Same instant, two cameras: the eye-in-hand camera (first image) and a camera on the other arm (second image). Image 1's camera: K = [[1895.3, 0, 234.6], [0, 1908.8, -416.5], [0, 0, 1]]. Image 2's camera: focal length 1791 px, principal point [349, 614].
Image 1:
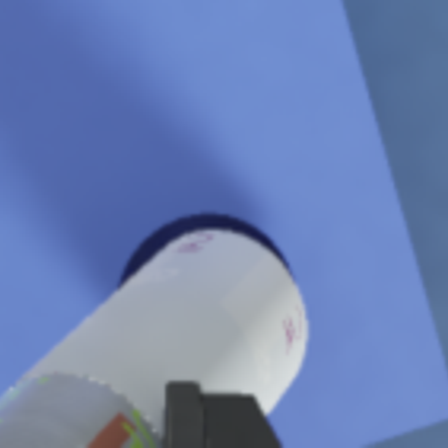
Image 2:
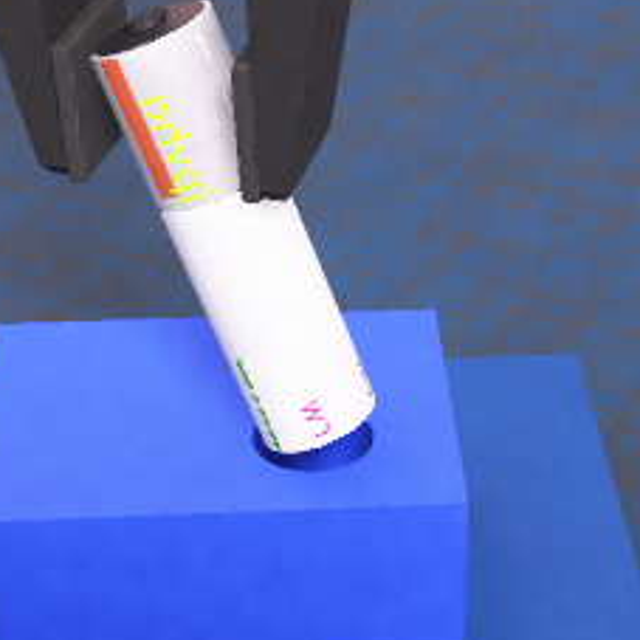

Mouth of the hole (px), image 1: [206, 304]
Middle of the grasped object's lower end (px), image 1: [222, 319]
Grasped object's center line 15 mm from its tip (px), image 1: [159, 388]
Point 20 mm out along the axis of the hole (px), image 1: [222, 409]
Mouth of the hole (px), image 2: [312, 436]
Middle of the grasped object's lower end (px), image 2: [320, 421]
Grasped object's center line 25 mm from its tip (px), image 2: [239, 236]
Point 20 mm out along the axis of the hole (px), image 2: [308, 290]
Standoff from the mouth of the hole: 2.5 mm
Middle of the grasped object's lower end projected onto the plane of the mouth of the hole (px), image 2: [321, 439]
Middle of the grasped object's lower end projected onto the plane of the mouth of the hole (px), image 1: [220, 307]
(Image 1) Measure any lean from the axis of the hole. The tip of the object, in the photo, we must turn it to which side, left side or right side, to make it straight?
left
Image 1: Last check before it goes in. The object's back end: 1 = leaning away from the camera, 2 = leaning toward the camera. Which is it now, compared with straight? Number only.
2
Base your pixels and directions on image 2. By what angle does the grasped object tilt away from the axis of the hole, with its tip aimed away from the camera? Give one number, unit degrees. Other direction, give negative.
-7.3
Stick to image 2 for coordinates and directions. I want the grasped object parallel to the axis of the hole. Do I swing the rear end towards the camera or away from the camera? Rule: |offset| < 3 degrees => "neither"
Towards
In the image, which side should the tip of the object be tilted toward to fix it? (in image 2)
Left
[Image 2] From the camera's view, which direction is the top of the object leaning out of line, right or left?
Left
